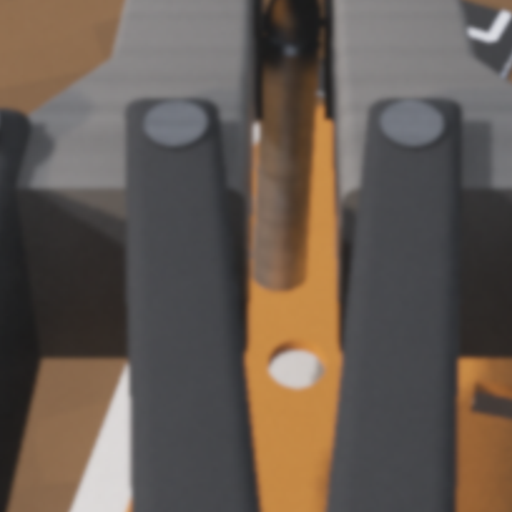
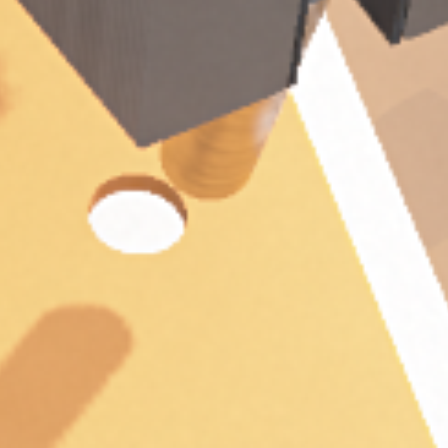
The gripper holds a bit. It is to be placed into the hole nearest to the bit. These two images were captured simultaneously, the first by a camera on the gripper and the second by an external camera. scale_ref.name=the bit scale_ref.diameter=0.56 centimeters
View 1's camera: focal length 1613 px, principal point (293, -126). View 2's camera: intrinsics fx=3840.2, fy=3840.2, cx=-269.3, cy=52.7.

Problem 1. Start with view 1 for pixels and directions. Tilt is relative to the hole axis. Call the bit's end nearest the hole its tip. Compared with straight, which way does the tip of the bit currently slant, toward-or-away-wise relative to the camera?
Toward the camera
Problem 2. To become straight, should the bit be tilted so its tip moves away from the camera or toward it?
It should be tilted so its tip moves away from the camera.
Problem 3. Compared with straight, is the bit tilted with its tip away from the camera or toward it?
It's tilted with its tip toward the camera.
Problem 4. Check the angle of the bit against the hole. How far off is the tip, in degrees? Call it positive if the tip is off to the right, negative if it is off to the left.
-2.8°
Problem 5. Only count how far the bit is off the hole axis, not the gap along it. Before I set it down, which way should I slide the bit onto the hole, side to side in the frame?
Right
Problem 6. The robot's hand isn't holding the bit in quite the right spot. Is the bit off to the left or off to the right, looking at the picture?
It's off to the left.
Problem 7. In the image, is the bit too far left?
Yes
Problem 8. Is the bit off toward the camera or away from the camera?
away from the camera
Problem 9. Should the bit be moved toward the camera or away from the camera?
toward the camera
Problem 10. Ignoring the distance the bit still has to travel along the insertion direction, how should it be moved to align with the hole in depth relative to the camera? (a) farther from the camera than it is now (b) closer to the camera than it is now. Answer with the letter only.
b
